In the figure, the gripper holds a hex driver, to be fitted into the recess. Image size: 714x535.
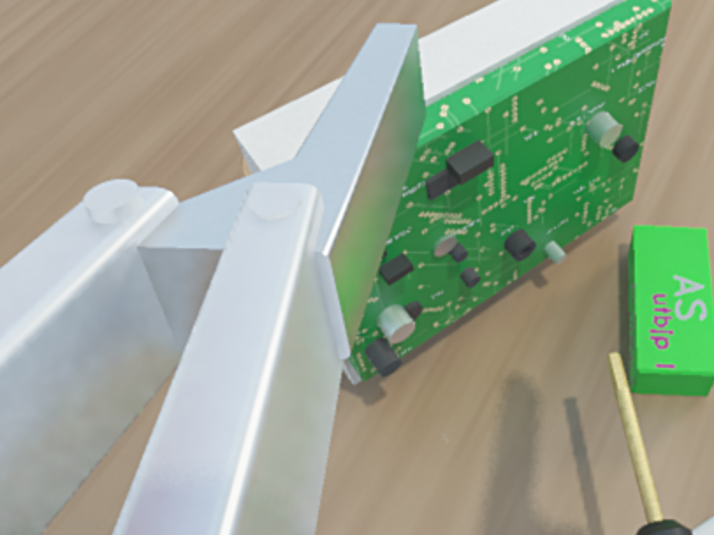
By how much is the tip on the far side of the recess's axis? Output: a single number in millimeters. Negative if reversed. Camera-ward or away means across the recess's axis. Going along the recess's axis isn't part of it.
-2.5
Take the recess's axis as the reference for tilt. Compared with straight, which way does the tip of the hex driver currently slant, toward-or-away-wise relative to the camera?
Away from the camera
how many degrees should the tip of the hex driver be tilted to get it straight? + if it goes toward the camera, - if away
+12.6°
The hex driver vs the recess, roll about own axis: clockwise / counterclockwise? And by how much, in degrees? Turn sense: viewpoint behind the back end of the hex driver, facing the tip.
Hard to tell from this view: somewhere between 17.0° clockwise and 38.0° counterclockwise. I'd look again from closer, or from another side.
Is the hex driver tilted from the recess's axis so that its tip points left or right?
right
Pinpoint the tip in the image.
(612, 355)
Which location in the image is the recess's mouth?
(525, 251)
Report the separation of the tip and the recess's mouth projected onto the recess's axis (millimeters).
39.6 mm
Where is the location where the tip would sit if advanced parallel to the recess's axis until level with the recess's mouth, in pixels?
(520, 251)
